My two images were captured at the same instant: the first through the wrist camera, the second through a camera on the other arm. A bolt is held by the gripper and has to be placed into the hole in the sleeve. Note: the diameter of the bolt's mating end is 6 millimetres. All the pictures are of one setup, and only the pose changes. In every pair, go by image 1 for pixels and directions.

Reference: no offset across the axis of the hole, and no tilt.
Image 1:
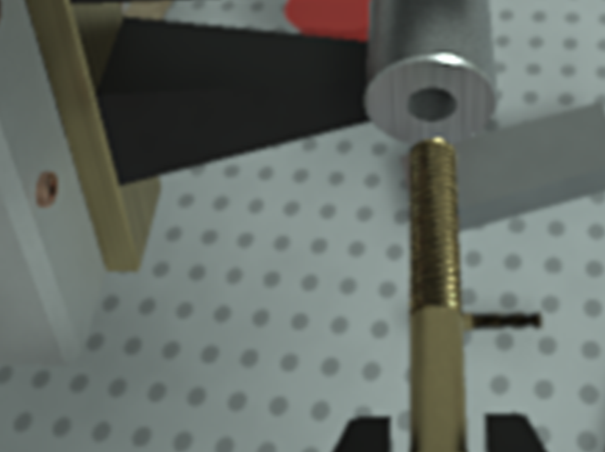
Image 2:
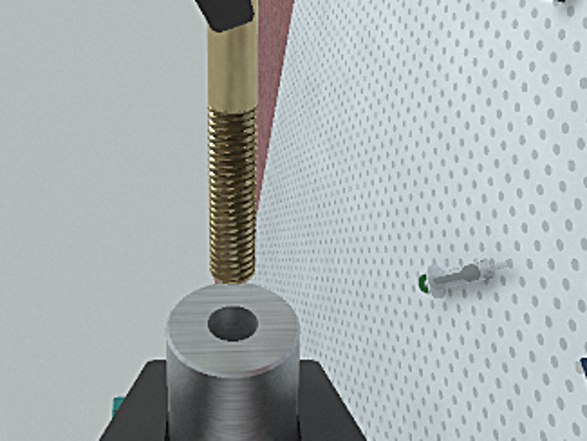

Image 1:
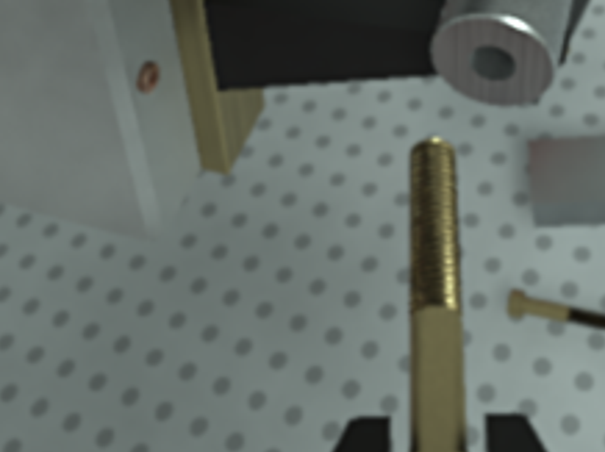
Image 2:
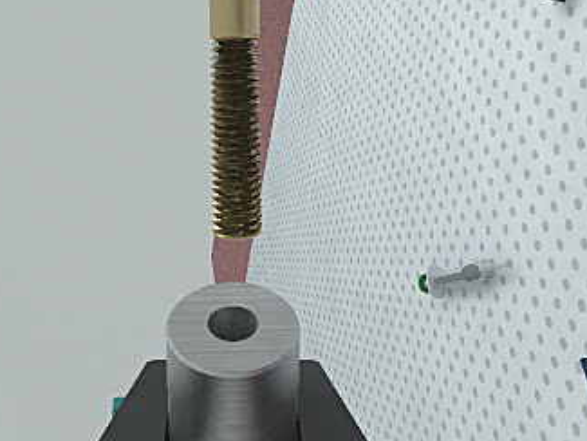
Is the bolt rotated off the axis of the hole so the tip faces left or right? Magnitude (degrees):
left, 14.4°
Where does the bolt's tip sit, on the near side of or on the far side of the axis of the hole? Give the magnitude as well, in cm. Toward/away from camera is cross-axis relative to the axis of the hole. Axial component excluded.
far side, 0.12 cm
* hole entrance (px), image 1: [492, 63]
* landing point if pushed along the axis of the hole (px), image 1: [461, 60]
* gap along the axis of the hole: 1.65 cm
